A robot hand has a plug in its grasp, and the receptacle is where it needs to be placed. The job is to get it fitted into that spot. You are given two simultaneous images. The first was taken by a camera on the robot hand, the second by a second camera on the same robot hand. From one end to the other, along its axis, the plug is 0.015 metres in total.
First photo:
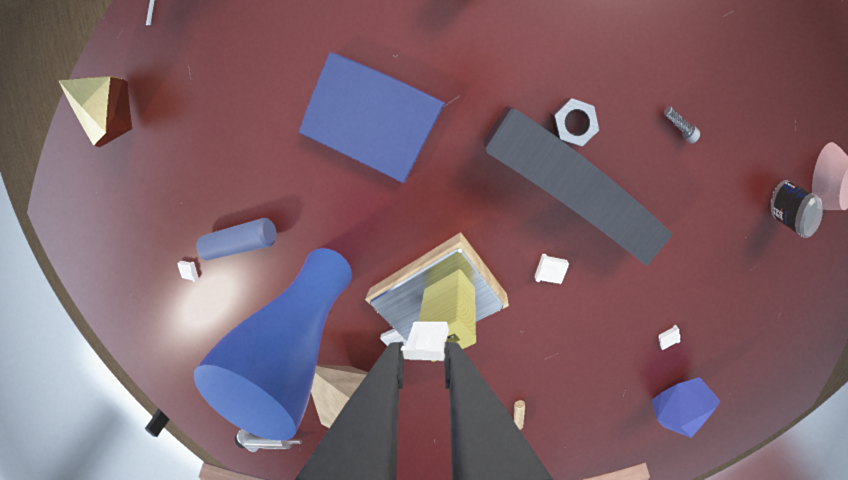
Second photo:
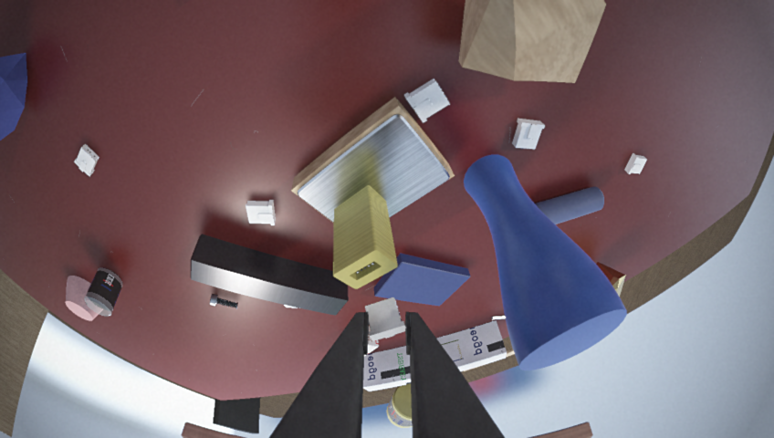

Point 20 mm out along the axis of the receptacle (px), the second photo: (369, 314)
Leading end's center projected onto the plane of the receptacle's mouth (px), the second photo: (378, 290)
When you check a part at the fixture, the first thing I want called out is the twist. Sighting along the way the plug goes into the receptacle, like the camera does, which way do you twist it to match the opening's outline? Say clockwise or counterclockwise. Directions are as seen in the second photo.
counterclockwise
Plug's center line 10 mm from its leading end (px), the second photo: (385, 323)
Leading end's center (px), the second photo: (380, 304)
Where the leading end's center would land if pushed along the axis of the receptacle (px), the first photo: (433, 314)
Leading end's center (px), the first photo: (431, 325)
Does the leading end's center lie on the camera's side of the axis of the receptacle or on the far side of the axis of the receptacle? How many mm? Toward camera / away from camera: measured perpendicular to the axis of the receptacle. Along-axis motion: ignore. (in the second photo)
15.2 mm to the far side
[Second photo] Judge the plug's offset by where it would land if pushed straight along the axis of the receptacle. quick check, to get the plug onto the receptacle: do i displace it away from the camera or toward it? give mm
toward the camera, 15.2 mm
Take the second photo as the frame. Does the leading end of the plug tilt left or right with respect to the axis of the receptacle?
Left
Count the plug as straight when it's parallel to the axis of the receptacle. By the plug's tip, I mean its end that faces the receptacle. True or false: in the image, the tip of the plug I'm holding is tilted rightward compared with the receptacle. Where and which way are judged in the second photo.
False
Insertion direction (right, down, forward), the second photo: [-0.11, -0.68, 0.72]
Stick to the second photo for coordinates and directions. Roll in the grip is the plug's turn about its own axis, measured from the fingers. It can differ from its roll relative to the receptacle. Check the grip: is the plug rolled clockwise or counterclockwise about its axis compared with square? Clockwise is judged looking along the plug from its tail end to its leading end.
Counterclockwise
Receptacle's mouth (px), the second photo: (365, 271)
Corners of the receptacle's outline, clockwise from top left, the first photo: (428, 345), (454, 332), (460, 340), (435, 351)
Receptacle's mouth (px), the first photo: (444, 342)
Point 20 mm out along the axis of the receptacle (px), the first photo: (441, 378)
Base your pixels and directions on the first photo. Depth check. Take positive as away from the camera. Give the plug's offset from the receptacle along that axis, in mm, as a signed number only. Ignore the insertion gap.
-14.8
